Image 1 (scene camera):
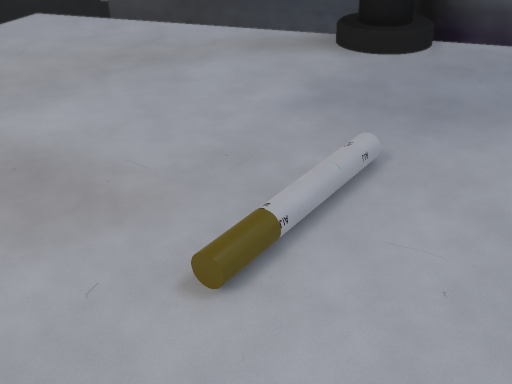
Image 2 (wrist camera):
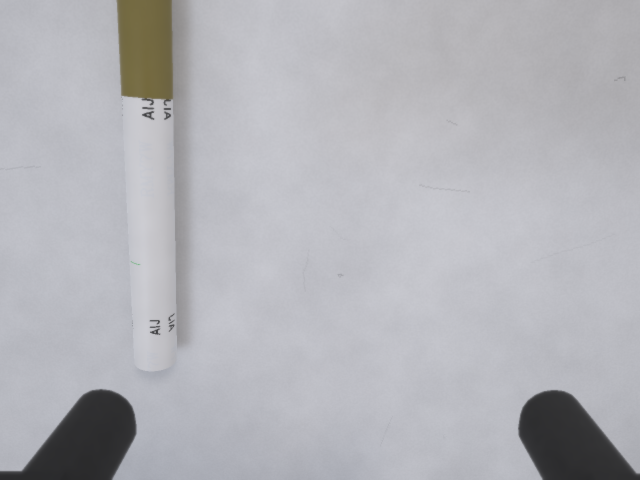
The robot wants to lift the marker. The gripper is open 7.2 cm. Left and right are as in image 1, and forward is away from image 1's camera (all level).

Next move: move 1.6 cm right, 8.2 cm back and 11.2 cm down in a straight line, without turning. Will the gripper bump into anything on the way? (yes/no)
yes
